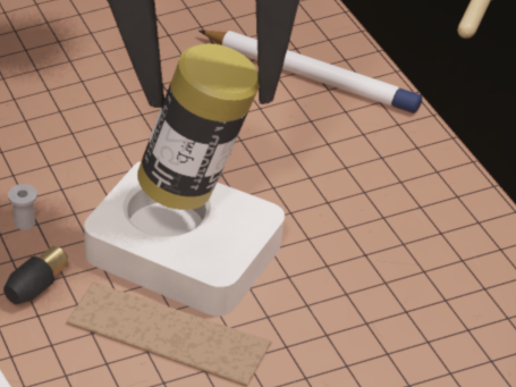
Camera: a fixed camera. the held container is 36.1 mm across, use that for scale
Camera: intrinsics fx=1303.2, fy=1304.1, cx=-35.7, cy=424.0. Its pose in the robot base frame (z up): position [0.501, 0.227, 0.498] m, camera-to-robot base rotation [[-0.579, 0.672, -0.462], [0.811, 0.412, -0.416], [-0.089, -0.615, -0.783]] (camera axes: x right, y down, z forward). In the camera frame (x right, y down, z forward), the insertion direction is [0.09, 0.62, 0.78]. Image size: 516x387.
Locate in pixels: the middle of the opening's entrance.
[166, 206]
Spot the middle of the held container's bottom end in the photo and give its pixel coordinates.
[173, 185]
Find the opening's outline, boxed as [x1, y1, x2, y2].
[127, 180, 206, 233]
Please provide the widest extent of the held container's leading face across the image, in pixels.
69
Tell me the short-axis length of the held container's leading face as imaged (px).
44
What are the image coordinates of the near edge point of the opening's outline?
[165, 233]
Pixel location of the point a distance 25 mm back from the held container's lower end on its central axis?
[189, 144]
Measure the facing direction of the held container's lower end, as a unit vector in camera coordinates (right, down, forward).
[-0.17, 0.59, 0.79]
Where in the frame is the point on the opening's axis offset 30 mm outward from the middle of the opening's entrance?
[168, 157]
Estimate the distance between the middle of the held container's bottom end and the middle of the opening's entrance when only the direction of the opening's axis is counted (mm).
14
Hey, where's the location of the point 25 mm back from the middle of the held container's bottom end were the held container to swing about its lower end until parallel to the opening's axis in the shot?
[175, 143]
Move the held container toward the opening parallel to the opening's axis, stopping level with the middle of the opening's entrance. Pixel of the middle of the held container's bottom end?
[172, 207]
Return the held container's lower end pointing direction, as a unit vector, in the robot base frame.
[0.13, -0.23, -0.96]
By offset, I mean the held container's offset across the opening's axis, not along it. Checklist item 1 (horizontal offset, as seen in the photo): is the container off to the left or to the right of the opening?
Right
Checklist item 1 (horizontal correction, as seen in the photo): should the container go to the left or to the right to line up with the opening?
Left
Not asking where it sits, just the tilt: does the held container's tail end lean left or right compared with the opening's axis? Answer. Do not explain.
Right
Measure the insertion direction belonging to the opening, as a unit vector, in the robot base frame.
[0.00, 0.00, -1.00]
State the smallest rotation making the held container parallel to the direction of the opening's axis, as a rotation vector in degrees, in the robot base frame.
[13, 8, 0]
